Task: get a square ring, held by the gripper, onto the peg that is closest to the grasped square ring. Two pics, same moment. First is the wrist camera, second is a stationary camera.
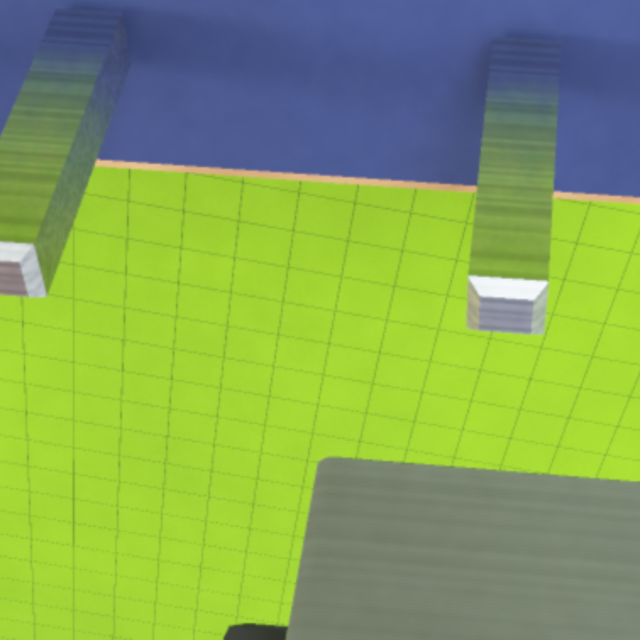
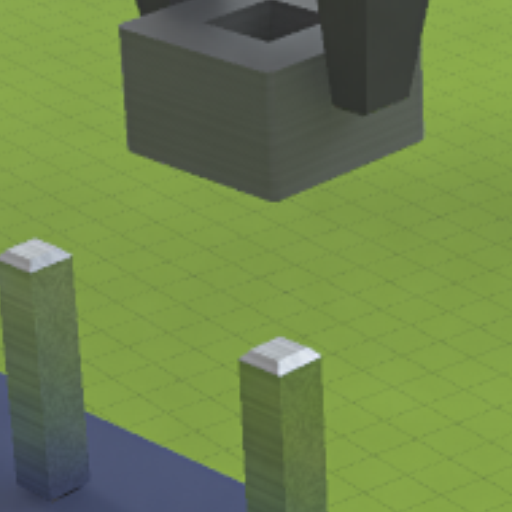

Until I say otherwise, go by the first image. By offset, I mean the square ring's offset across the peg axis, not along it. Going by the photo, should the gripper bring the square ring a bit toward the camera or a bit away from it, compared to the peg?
A bit away from the camera, 1 mm.
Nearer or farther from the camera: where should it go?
farther
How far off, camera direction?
1 mm too close to the camera.
